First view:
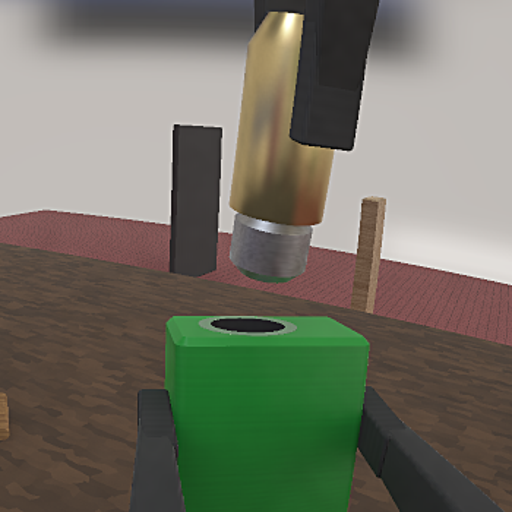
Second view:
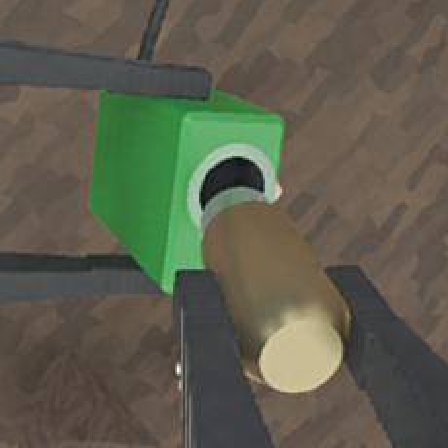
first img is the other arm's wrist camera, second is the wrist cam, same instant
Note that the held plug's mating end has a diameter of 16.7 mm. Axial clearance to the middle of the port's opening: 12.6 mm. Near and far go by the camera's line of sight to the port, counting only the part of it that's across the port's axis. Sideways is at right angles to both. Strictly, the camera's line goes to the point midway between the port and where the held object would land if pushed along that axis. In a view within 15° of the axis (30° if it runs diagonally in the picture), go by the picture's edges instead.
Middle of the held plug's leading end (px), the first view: (265, 272)
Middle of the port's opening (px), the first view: (247, 325)
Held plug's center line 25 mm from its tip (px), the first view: (283, 159)
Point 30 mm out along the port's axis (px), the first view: (251, 192)
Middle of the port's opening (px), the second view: (232, 192)
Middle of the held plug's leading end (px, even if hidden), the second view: (235, 220)
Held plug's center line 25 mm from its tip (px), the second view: (261, 272)
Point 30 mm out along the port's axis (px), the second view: (301, 237)
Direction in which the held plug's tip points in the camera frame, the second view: [0.00, -0.33, 0.94]
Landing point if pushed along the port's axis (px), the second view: (210, 201)
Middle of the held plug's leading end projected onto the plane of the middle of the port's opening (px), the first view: (262, 329)
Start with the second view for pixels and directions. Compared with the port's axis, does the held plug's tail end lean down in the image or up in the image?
Down
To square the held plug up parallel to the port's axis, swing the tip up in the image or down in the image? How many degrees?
11.2° down
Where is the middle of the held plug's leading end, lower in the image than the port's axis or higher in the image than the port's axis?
Lower
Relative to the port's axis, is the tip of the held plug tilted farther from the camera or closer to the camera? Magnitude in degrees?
11.9° farther
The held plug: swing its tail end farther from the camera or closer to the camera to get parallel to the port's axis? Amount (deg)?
11.9° farther
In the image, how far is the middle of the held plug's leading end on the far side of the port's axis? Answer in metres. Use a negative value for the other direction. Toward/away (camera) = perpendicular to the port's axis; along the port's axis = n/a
-0.0034
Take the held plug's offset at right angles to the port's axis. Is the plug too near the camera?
Yes
